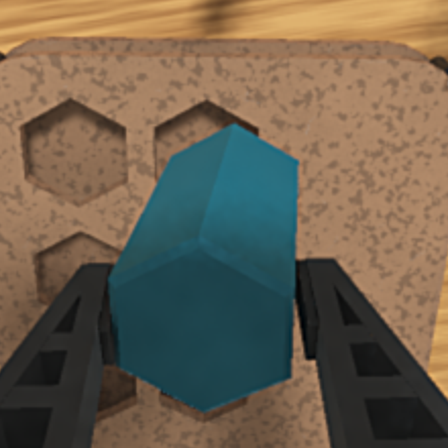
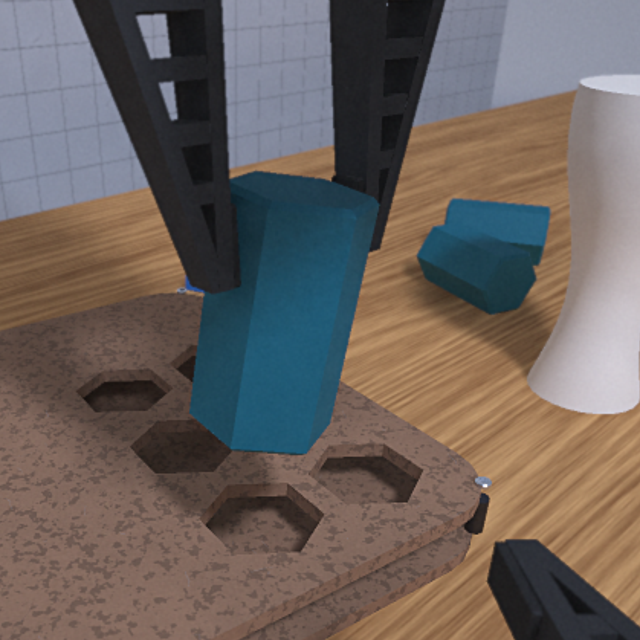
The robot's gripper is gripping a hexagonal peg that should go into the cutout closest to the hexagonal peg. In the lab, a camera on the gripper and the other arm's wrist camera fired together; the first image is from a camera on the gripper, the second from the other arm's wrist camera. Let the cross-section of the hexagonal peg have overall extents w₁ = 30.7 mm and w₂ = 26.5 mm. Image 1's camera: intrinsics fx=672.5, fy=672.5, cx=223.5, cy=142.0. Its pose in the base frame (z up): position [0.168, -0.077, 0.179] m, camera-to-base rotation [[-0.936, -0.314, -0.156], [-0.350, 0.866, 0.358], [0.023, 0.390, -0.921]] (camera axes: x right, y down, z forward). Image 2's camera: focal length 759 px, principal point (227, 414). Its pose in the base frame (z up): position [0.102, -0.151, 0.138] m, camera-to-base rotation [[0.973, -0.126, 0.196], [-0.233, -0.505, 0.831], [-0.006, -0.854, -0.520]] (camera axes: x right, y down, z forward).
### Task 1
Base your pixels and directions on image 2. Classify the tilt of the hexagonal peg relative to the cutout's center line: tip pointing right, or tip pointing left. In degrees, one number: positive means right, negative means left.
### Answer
-8
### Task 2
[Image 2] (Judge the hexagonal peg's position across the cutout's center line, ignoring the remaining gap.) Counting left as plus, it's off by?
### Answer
1.0 mm
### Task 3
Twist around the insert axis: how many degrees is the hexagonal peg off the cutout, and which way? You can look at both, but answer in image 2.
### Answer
2°, counterclockwise
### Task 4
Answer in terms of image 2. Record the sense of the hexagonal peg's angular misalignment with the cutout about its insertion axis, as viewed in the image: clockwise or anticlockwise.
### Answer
anticlockwise
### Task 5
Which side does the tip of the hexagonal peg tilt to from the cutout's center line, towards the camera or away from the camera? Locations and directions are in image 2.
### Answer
towards
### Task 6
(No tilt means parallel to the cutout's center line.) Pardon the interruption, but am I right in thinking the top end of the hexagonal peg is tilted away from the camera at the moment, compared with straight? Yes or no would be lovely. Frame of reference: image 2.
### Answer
Yes
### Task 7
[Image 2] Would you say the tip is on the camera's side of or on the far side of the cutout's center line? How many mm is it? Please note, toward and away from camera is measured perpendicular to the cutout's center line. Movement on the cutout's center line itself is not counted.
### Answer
9.1 mm to the camera's side
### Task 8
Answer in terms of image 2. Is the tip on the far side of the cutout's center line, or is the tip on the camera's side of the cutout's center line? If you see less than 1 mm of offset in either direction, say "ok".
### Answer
camera's side
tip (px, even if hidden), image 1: (235, 189)
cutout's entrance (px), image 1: (206, 155)
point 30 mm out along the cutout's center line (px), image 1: (205, 211)
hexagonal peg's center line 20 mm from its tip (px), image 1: (224, 234)
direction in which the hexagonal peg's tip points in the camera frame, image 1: [0.12, -0.35, 0.93]
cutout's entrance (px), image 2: (262, 516)
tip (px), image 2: (259, 423)
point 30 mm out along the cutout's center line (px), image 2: (264, 412)
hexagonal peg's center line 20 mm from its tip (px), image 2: (274, 337)
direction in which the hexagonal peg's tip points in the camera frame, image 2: [-0.13, 0.87, 0.48]
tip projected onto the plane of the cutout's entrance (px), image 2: (257, 540)
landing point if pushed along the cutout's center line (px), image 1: (230, 131)
